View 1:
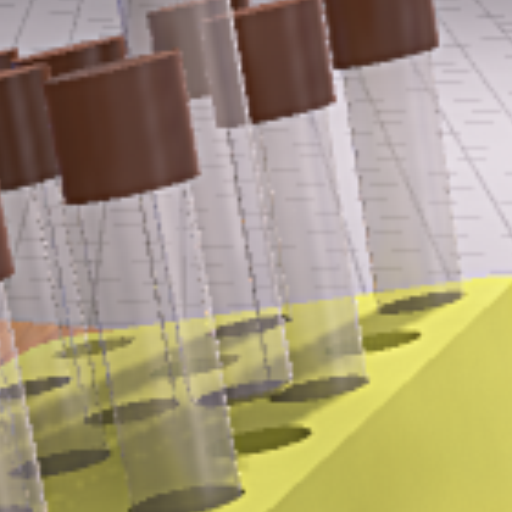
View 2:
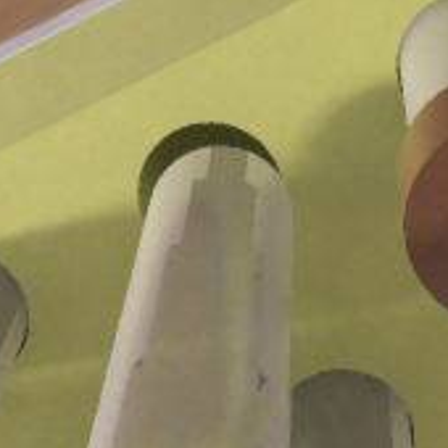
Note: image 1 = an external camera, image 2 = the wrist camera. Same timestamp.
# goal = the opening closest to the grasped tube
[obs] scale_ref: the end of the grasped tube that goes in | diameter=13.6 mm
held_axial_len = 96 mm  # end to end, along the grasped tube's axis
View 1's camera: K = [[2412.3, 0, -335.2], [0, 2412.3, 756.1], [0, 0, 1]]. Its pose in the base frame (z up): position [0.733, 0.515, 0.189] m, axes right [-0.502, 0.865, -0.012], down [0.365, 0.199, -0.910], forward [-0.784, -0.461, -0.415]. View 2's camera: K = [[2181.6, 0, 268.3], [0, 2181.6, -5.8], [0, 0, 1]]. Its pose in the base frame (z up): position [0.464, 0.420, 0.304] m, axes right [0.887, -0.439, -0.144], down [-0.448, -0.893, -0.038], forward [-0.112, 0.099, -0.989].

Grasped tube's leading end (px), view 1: (241, 393)
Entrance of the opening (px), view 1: (257, 441)
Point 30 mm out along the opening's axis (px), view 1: (220, 217)
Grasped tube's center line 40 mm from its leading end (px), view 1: (188, 89)
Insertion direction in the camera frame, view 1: [0.23, 0.93, 0.29]
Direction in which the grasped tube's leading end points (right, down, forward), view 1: [0.24, 0.93, 0.29]
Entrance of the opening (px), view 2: (210, 192)
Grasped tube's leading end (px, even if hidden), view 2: (221, 212)
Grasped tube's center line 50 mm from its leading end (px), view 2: (194, 408)
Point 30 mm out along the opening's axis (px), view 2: (190, 291)
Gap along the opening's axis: 6.9 mm
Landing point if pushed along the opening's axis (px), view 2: (225, 192)
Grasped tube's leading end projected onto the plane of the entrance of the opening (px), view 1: (249, 444)
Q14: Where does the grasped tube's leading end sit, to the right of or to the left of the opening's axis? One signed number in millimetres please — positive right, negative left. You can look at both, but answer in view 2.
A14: 1.4
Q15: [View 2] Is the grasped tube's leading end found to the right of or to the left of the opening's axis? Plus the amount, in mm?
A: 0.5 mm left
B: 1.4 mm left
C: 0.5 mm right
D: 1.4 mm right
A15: D
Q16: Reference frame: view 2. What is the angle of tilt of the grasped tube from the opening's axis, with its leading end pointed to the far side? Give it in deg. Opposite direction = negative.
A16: 0
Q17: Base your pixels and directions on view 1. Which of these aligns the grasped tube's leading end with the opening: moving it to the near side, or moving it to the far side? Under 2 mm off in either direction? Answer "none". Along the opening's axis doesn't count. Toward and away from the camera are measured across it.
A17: none
